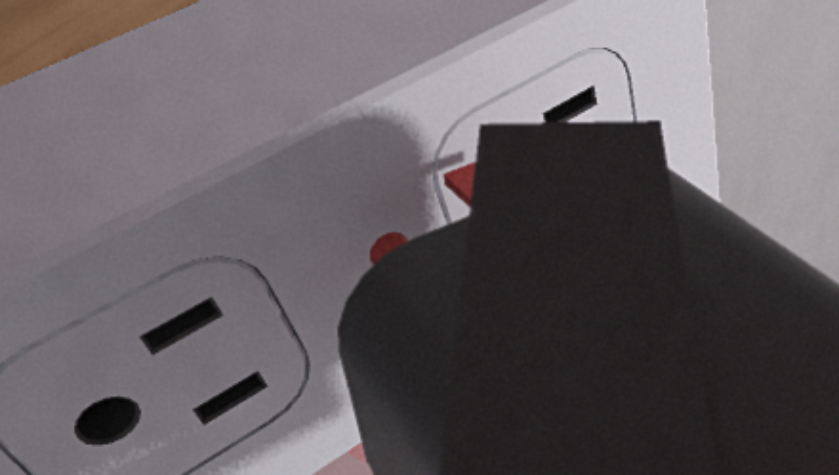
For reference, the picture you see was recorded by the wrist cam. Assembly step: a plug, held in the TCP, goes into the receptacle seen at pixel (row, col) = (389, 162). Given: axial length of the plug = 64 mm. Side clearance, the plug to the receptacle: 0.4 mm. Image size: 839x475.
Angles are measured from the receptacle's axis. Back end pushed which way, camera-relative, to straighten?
Away from the camera.

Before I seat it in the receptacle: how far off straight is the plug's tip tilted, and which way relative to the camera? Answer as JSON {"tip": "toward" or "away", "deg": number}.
{"tip": "away", "deg": 2}

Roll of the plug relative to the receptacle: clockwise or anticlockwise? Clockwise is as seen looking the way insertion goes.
clockwise

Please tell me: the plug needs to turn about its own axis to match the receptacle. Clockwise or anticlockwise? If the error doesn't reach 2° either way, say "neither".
anticlockwise

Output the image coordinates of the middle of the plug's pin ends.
[433, 229]

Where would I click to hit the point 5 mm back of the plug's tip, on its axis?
[454, 250]

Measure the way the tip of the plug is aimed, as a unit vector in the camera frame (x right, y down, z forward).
[-0.60, -0.47, 0.65]

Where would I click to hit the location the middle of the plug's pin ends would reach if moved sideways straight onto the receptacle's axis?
[170, 404]

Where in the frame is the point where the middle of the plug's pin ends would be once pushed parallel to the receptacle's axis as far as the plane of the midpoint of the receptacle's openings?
[422, 218]
